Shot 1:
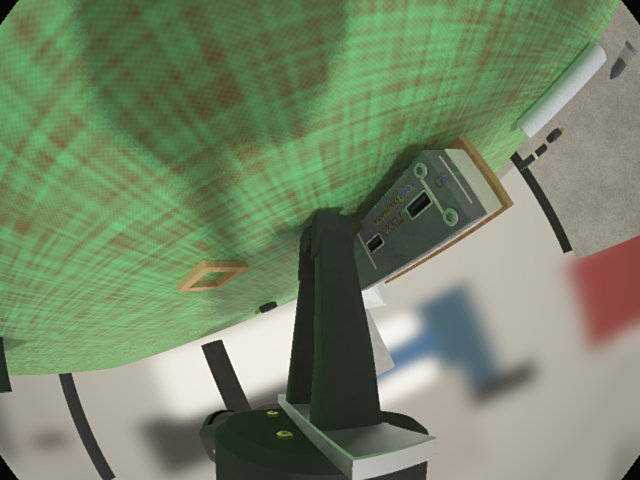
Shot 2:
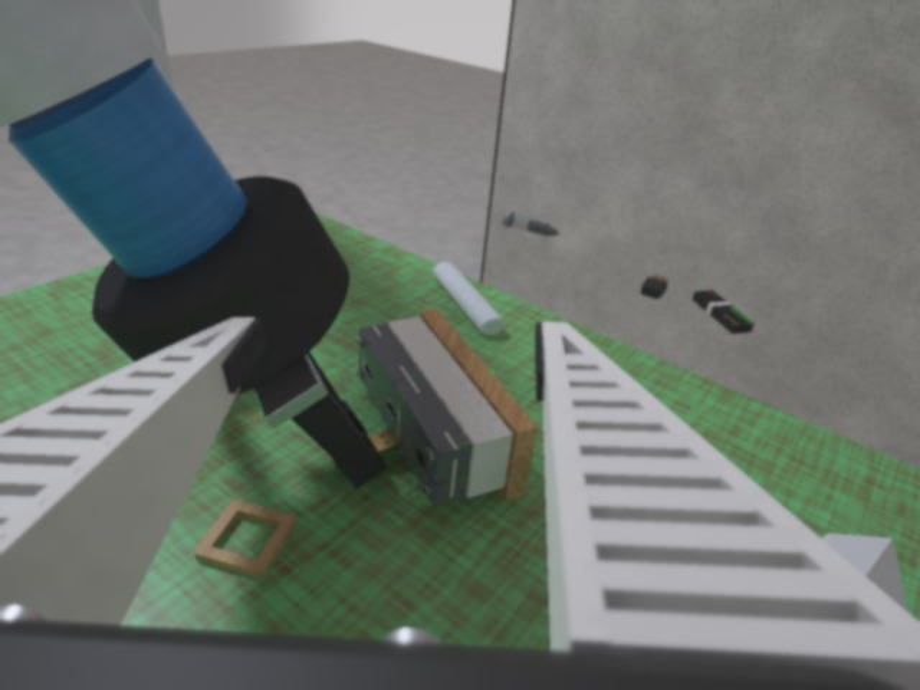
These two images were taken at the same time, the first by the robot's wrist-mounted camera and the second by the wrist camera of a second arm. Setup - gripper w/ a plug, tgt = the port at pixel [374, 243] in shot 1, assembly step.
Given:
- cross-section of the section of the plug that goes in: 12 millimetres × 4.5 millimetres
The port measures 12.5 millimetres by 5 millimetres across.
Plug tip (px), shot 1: (356, 229)
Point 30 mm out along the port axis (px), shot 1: (323, 262)
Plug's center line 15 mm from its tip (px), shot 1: (331, 235)
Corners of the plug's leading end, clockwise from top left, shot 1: (359, 220), (362, 227), (354, 238), (350, 231)
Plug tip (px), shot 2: (395, 439)
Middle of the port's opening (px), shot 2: (392, 410)
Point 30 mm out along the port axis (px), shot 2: (331, 424)
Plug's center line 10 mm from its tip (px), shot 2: (376, 446)
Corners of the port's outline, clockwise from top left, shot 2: (387, 399), (397, 414), (396, 422), (387, 407)
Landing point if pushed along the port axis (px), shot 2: (396, 439)
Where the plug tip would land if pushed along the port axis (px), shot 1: (357, 229)

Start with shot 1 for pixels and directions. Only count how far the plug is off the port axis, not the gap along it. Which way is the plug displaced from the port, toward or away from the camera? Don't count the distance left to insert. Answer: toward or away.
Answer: away

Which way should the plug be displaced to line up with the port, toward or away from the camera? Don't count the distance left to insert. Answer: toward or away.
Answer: toward

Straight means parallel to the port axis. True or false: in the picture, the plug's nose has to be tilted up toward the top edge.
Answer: True

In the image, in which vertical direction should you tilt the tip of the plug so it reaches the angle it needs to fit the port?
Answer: Up

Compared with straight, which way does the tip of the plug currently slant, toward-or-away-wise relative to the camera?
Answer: Toward the camera

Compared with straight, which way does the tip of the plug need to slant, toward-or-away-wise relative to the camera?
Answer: Away from the camera

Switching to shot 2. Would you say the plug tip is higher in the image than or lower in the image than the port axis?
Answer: Lower
